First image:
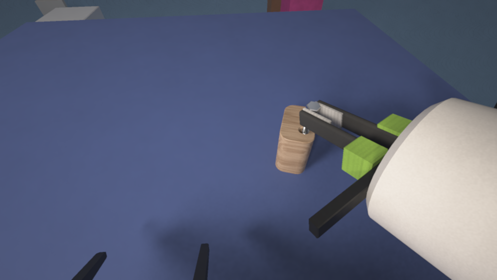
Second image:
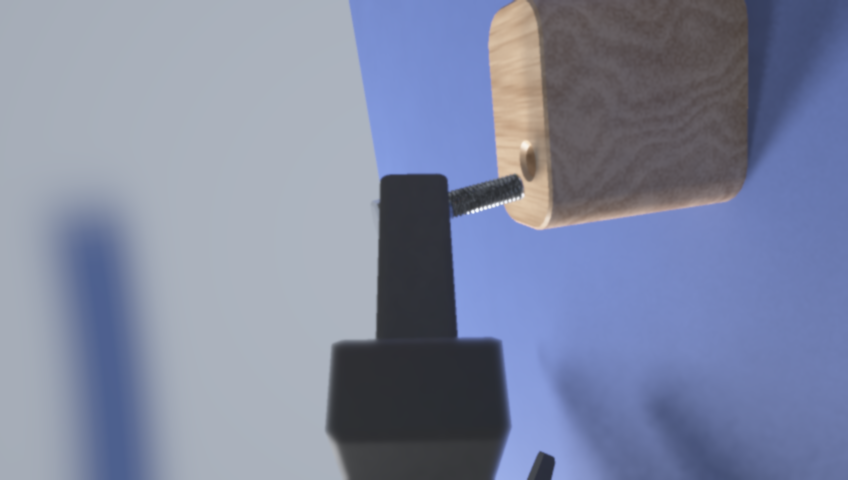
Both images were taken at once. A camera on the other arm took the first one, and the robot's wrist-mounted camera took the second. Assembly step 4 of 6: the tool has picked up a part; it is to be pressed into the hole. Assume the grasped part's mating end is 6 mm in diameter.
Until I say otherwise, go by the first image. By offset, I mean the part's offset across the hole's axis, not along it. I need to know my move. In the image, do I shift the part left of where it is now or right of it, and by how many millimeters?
Left of it, 2 mm
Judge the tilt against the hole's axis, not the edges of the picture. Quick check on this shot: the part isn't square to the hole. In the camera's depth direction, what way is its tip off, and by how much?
Away from the camera, 7°
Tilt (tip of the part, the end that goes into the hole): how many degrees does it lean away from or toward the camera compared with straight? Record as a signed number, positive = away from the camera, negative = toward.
7°
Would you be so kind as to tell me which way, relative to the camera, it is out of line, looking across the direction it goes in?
Toward the camera
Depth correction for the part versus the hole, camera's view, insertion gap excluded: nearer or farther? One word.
farther
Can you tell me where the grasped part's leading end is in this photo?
(305, 131)
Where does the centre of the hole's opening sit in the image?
(303, 130)
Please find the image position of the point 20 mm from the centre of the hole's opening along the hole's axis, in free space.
(307, 112)
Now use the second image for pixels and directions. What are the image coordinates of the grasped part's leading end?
(519, 186)
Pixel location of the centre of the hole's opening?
(527, 161)
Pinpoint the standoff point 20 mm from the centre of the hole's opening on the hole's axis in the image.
(438, 172)
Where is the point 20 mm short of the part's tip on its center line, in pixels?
(431, 210)
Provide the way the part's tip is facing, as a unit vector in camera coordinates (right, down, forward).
[0.94, -0.27, 0.20]
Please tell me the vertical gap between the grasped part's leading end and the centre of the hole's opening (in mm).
3
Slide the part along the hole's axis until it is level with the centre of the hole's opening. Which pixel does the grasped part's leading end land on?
(532, 184)
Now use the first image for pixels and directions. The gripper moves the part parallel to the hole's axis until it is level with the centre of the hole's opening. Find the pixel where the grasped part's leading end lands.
(304, 134)
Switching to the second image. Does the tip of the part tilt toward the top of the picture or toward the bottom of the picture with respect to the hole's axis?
up
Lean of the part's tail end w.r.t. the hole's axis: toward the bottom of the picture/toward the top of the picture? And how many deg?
7° down
